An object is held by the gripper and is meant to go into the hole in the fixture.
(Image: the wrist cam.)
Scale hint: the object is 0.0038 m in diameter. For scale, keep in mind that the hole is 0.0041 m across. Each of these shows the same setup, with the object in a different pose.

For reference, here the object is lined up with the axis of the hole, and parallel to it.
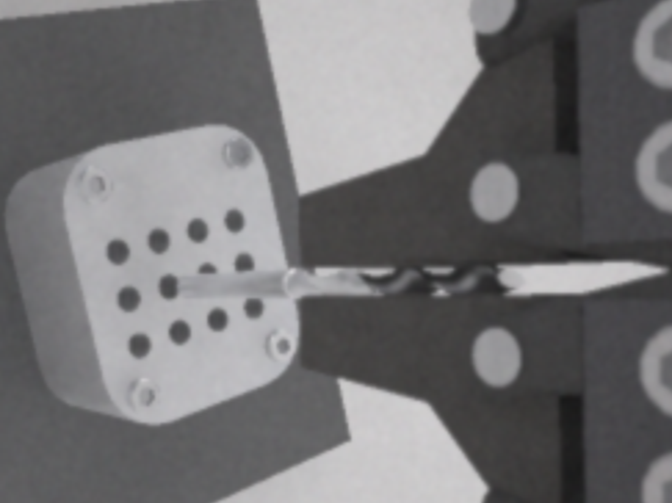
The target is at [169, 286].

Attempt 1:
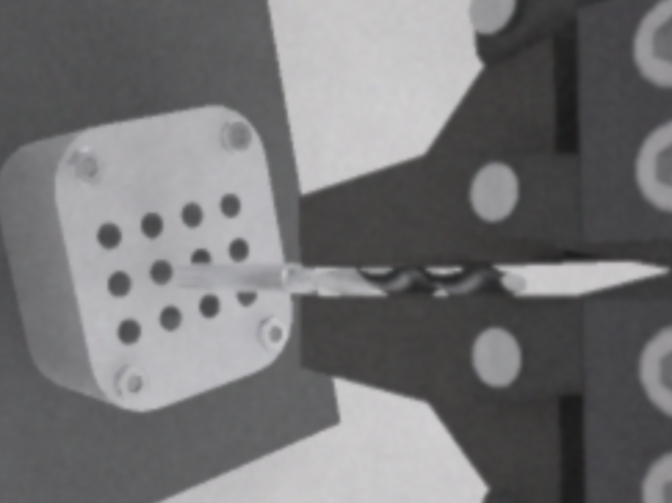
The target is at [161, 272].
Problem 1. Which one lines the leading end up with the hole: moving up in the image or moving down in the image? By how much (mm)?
0 mm

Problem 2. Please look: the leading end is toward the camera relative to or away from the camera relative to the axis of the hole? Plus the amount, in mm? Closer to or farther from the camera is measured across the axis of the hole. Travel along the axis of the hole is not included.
away, 2 mm

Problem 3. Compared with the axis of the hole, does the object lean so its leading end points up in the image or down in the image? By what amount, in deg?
down, 2°

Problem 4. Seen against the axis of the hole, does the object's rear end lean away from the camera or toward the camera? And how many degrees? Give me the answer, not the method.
away, 1°

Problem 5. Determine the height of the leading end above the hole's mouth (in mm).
3 mm

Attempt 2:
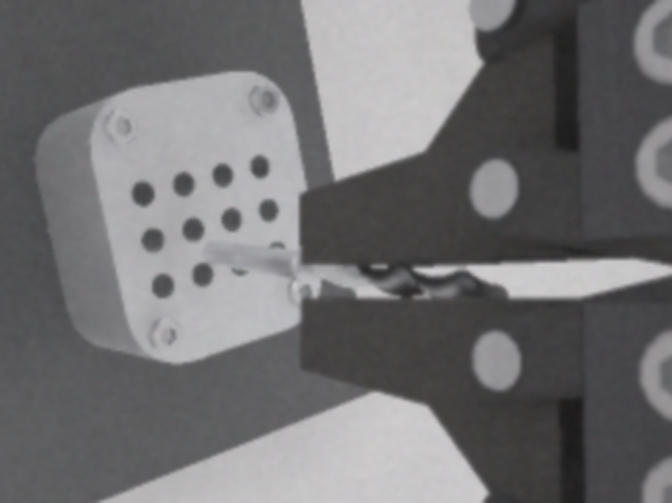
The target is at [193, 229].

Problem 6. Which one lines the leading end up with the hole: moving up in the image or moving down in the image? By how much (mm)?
up, 4 mm

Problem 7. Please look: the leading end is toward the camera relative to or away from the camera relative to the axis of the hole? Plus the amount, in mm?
0 mm

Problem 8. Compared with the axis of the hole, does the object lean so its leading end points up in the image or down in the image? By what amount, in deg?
up, 4°

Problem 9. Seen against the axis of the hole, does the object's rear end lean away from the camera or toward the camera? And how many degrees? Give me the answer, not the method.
toward, 4°

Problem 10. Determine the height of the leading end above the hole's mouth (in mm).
6 mm

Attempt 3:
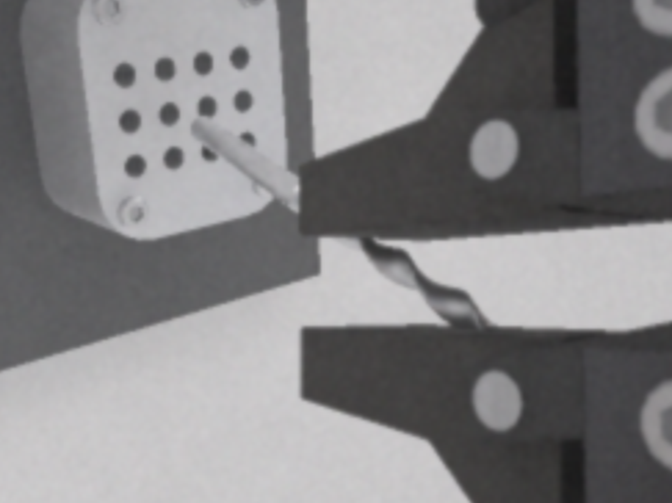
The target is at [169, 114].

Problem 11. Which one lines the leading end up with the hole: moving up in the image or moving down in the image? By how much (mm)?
up, 1 mm

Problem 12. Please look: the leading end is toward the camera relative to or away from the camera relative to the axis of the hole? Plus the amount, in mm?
toward, 4 mm

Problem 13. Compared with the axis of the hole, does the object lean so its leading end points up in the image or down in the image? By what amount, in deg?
up, 15°

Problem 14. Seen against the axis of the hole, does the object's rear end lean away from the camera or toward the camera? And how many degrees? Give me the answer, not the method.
away, 1°

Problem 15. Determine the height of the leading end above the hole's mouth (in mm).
17 mm

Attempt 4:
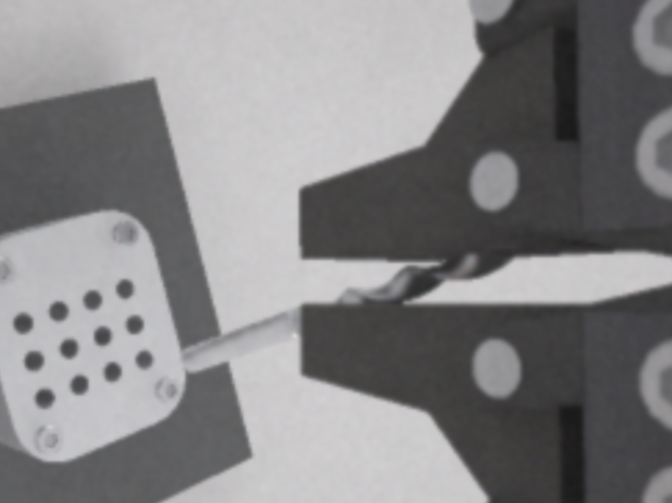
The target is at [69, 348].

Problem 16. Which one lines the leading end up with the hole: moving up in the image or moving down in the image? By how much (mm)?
0 mm

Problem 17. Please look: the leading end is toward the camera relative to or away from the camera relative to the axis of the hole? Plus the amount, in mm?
away, 1 mm

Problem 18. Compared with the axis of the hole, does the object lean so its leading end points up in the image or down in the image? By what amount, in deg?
down, 13°

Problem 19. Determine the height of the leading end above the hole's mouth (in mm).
43 mm

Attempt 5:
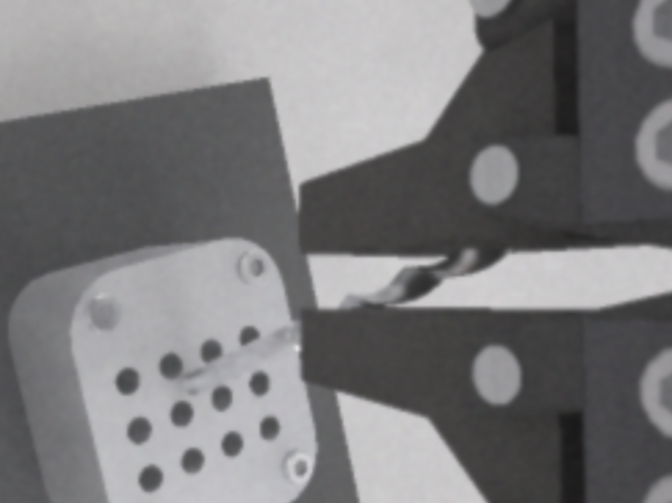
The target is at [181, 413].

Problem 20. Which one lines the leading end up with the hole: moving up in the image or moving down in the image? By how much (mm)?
down, 5 mm

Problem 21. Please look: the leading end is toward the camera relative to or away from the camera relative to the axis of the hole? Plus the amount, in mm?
away, 1 mm

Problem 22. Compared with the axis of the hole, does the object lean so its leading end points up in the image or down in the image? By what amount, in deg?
down, 18°

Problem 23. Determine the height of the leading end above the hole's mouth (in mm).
1 mm

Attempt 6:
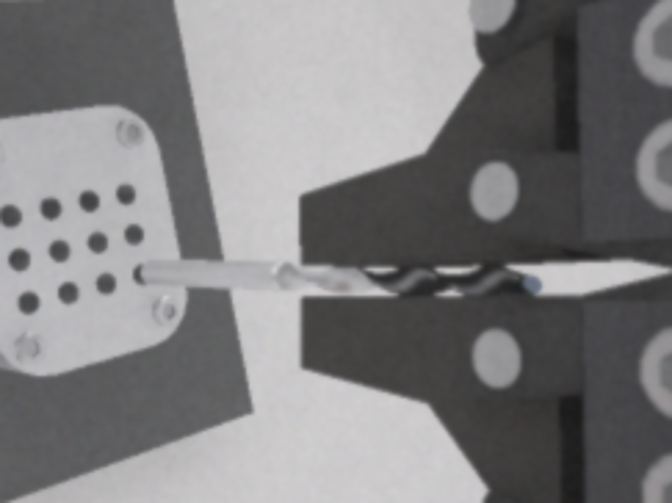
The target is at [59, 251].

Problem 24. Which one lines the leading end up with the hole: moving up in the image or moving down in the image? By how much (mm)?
up, 5 mm

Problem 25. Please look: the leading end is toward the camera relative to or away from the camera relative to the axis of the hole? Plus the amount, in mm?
away, 3 mm

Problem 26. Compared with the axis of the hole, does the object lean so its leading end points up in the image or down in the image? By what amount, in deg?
up, 3°

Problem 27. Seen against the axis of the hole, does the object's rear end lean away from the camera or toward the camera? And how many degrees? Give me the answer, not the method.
away, 10°

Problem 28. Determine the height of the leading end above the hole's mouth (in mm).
27 mm

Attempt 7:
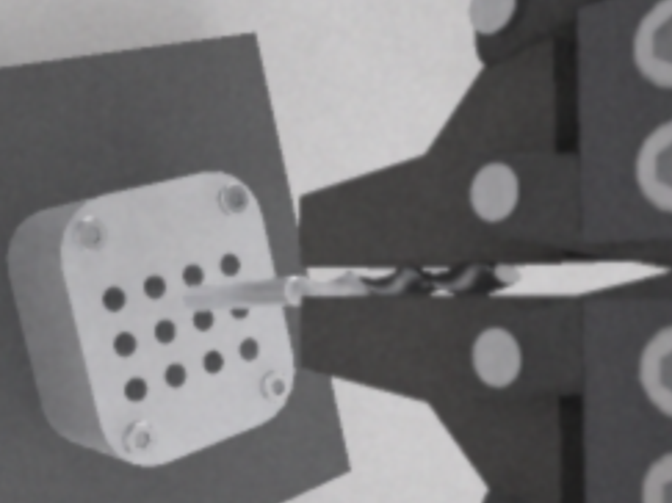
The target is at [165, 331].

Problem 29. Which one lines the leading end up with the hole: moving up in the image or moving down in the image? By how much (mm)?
down, 5 mm

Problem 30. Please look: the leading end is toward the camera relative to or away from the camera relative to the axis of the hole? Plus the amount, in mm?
0 mm

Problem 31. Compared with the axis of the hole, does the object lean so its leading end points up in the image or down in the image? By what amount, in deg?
down, 2°

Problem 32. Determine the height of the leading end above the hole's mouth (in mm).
9 mm
